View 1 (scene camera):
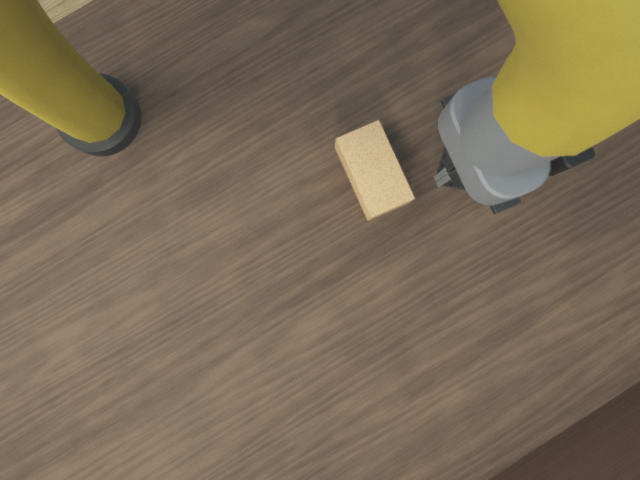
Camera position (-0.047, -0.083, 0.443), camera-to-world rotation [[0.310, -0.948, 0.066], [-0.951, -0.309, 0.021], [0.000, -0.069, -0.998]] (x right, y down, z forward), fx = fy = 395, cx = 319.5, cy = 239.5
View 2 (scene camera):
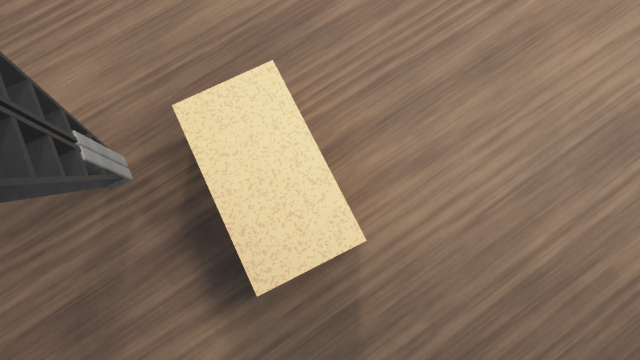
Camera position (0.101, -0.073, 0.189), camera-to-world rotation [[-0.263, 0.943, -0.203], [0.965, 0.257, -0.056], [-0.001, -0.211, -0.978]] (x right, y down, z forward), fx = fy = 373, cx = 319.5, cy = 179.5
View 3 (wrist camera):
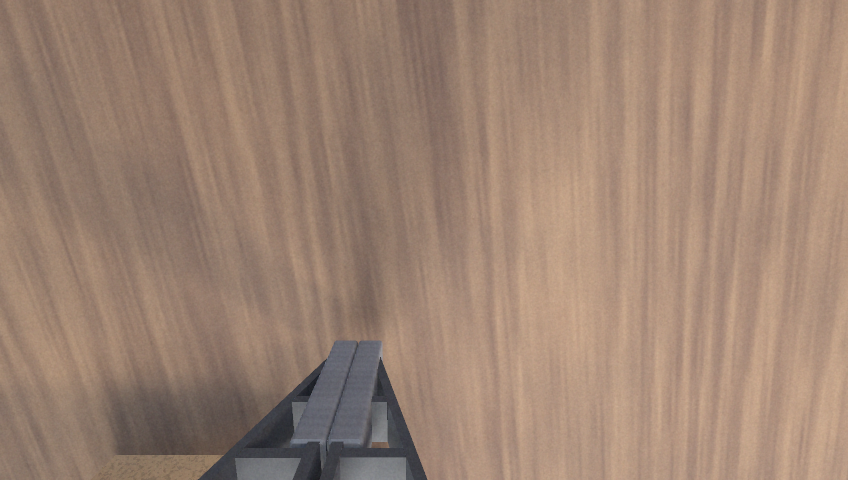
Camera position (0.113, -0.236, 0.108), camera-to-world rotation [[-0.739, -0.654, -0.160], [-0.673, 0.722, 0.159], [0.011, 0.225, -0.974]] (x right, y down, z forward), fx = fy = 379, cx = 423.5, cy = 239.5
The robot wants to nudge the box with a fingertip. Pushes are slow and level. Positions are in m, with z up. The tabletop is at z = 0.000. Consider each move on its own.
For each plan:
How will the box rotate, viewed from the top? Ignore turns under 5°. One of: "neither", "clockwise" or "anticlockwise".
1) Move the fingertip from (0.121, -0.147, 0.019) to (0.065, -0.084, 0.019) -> anticlockwise
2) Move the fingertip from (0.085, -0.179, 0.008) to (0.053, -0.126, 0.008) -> clockwise
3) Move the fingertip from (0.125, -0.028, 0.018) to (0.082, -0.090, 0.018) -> neither
